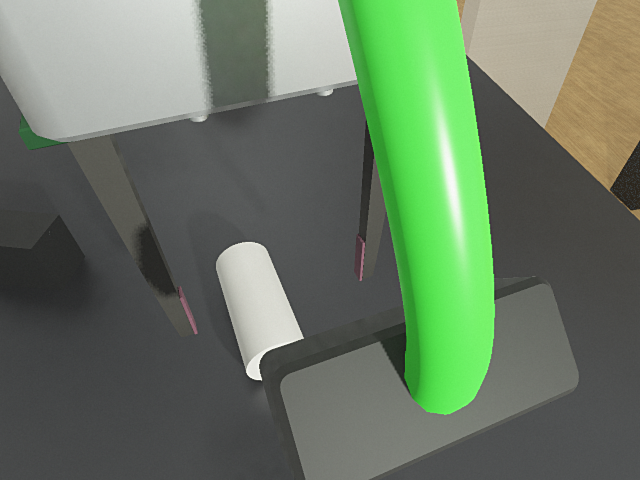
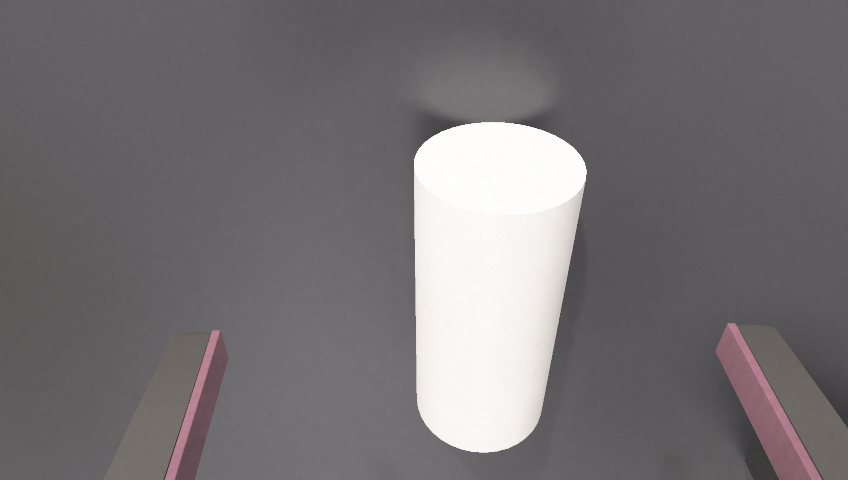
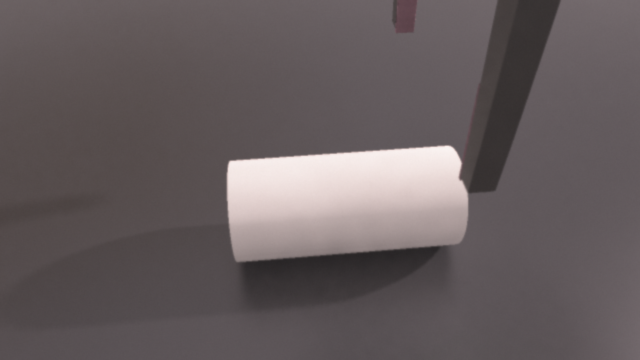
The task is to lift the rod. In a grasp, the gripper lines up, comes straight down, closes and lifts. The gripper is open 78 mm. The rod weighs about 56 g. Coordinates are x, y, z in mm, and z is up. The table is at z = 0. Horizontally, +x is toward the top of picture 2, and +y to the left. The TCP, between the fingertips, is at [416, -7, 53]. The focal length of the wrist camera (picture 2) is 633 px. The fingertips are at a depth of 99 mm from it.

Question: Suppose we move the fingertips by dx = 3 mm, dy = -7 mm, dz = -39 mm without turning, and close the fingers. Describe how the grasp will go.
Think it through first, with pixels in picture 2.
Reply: Open fingertips: [301, 185] and [685, 182]
Their height above the table: 14 mm
Way in: clear.
The fingers overlap it by 19 mm from their tips.
Width at the pads: 32 mm
Once gripped, the pads press on it head-on.
Weight: about 56 g
Center of mass: [487, 298], 30 mm horizontally from the middle of where it's gripped
The pads can hold that.
Answer: It's held firmly, and lifts cleanly.
